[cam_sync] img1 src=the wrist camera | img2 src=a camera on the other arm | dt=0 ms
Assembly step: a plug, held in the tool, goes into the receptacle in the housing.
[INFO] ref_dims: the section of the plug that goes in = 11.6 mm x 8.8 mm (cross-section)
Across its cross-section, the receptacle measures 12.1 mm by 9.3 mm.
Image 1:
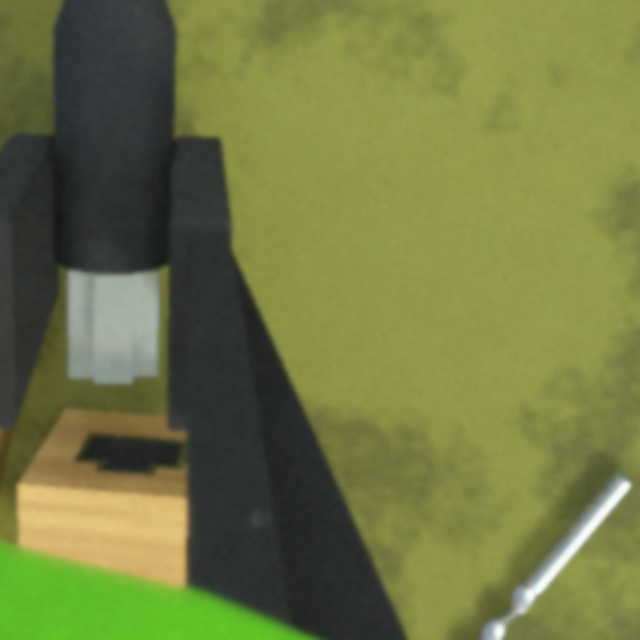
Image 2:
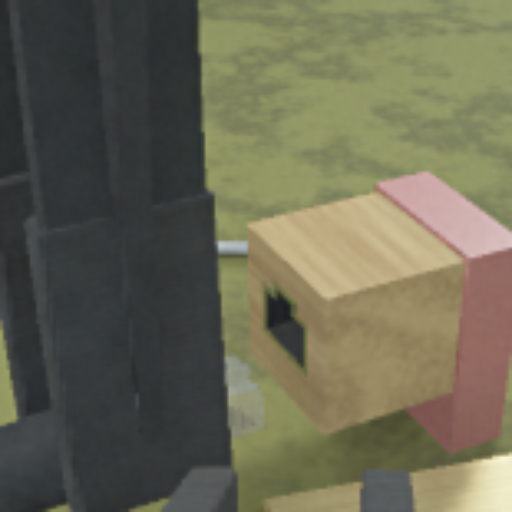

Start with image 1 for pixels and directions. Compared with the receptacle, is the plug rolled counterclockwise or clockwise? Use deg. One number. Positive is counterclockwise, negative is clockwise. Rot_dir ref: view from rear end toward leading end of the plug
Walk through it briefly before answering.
Across its leading end, its midline runs from (69, 369) to (155, 369)
Matched to the receptacle, that would run from (70, 366) to (155, 372)
So it's rolled about 13° counterclockwise
=> 13
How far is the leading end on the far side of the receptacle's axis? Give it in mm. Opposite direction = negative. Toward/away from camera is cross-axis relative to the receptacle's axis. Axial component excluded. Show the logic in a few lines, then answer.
Image 1: leading end at (112, 369), receptacle at (134, 451)
Image 2: leading end at (246, 394), receptacle at (284, 328)
Let g be the gap along the axis, d the offset away from image 1's camera, and s the offset to the right in image 1
s ≈ -3.0 mm
In image 1 it looks 10.7 mm out along the axis: 0.91 g + 0.42 d = 10.7
In image 2 it looks 7.6 mm across the axis (down is positive): 0.9 d - 0.44 s = 7.6
Solving: g = 8.5 mm, d = 7.0 mm
=> 7.0
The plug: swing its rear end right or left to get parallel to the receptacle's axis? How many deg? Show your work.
Leading end at (112, 369)
30 mm back along its center line: (114, 149)
If it were straight, that would be at (114, 149)
The difference has a component of 0.0 px right
At about 7.83 px/mm, that's 0.0 / 7.83 = 0.0 mm
Its rear end leans asin(0.0 / 30) = 0° that way
=> 0 degrees
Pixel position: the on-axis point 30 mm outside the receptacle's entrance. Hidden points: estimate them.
(137, 228)
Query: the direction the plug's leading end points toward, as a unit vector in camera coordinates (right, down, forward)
[-0.02, 0.97, 0.23]
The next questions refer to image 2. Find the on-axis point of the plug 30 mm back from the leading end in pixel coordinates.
(54, 457)
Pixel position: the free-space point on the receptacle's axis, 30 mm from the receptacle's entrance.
(95, 386)
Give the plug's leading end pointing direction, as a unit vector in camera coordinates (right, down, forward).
[0.86, -0.33, 0.40]
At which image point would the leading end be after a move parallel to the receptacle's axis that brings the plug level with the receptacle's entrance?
(298, 377)
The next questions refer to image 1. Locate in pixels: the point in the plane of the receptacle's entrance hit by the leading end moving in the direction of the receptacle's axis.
(112, 429)
